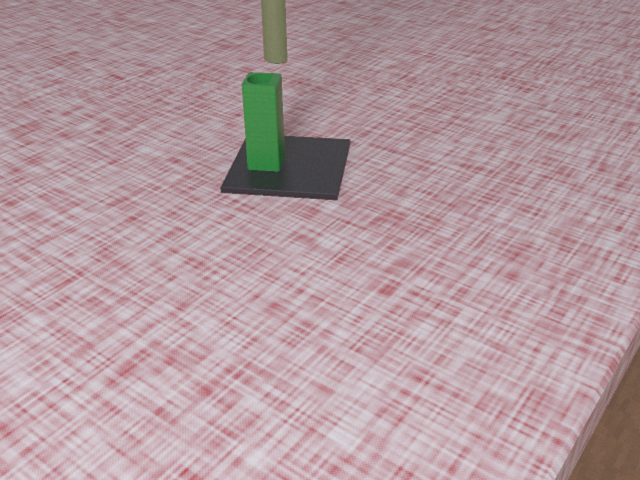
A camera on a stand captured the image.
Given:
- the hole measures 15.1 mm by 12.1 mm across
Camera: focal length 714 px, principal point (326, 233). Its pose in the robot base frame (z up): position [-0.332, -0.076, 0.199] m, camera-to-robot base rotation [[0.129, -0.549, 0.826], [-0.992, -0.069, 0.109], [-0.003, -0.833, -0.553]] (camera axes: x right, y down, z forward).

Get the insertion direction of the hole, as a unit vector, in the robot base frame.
[0.00, 0.00, -1.00]

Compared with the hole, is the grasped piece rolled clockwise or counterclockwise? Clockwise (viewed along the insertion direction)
counterclockwise

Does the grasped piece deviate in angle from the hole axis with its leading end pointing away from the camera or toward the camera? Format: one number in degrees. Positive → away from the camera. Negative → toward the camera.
0.0

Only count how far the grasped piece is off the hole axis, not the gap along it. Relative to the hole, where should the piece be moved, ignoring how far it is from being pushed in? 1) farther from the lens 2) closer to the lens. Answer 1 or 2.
2

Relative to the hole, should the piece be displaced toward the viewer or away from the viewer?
Toward the viewer

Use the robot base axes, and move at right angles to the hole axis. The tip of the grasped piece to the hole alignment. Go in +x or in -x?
-x

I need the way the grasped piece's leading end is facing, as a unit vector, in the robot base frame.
[0.00, 0.00, -1.00]

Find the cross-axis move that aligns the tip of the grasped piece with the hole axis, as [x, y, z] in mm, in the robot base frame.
[-6.2, 7.4, 0.0]

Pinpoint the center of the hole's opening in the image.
(261, 79)

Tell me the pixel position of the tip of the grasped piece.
(277, 59)

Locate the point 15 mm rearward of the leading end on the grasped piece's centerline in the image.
(276, 30)

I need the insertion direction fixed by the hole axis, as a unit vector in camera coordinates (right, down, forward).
[0.00, 0.83, 0.55]

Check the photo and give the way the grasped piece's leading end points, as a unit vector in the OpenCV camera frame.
[0.00, 0.83, 0.55]

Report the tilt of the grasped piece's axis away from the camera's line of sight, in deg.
70.1

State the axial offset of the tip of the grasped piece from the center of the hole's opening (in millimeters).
8.4

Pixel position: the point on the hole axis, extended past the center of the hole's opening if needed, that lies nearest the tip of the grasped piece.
(260, 63)

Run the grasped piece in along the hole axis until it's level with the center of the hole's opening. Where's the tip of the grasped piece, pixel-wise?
(278, 75)
